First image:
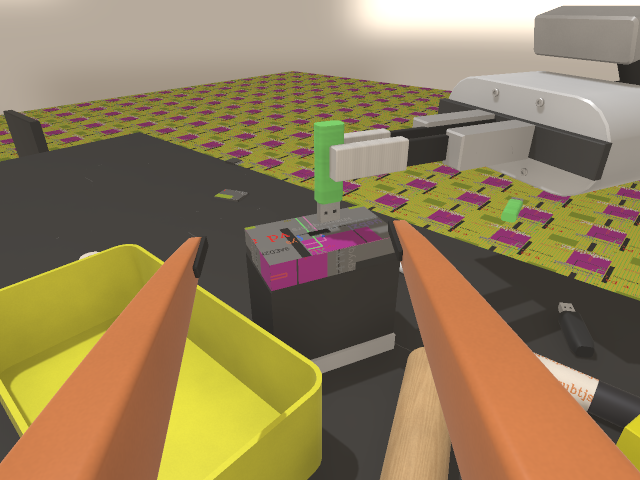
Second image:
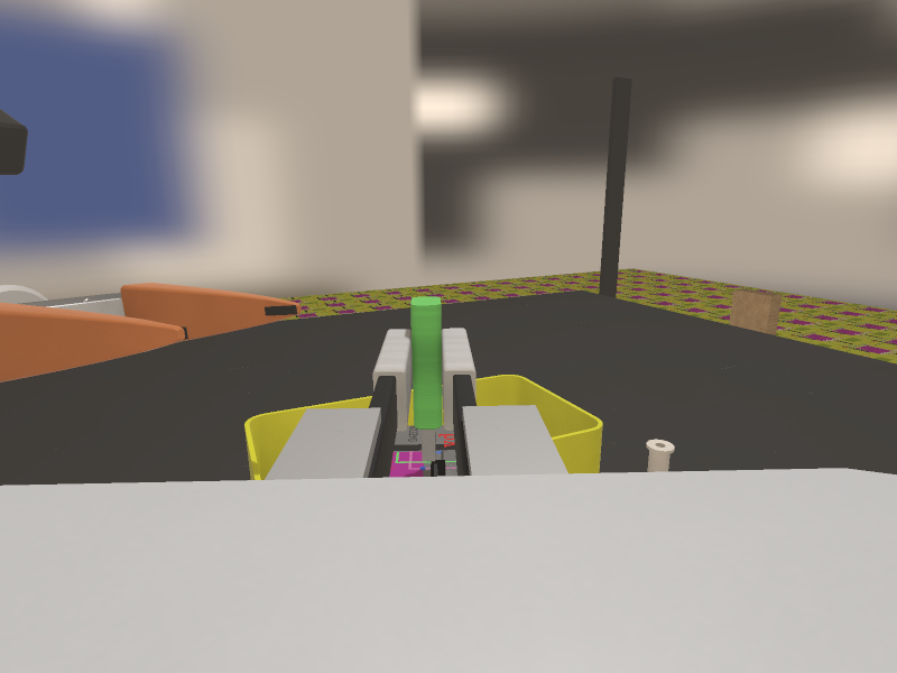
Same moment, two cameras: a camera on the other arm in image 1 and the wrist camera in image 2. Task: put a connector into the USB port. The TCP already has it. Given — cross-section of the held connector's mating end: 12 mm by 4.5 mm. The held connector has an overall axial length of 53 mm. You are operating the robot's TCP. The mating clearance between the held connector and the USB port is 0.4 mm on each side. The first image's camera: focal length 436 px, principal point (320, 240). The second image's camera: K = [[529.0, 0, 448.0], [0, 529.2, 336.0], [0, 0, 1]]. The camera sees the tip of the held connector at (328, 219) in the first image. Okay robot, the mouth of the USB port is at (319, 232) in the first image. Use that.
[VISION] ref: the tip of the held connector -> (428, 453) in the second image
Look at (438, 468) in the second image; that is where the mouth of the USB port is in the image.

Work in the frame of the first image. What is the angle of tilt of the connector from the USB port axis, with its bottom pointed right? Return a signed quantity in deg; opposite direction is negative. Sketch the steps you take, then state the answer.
Bottom at (328, 219)
50 mm back along its center line: (329, 129)
If it were straight, that would be at (329, 129)
The difference has a component of 0.0 px left
At about 2.0 px/mm, that's 0.0 / 2.0 = 0.0 mm
Its tail end leans asin(0.0 / 50) = 0° that way
Answer: 0
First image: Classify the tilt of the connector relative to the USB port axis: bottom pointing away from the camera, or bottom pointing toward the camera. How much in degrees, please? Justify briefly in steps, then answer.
If it were straight, the connector would be seen about 64° from end-on
It's seen about 64° from end-on
Its tail end leans 64 - 64 = 0°
Answer: 0°
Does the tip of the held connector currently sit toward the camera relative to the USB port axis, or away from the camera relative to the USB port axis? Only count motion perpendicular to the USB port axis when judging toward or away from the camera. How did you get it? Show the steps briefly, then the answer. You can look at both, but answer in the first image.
The first image: bottom at (328, 219), USB port at (319, 232)
The second image: bottom at (428, 453), USB port at (438, 468)
Let g be the gap along the axis, d the offset away from the first image's camera, and s the offset to the right in the first image
s ≈ 5.3 mm
In the first image it looks 6.9 mm out along the axis: 0.89 g + 0.46 d - 0.01 s = 6.9
In the second image it looks -3.1 mm across the axis (right is positive): 0.91 d - 0.42 s = -3.1
Solving: g = 8.3 mm, d = -1.0 mm
Answer: toward
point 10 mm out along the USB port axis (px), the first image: (318, 216)
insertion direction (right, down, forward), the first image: [0.00, 0.88, 0.48]
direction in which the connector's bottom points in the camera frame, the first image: [0.00, 0.88, 0.48]
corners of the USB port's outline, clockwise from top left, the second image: (430, 460), (445, 459), (445, 477), (430, 477)
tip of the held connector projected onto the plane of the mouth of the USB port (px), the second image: (429, 475)
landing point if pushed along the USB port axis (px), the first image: (328, 233)
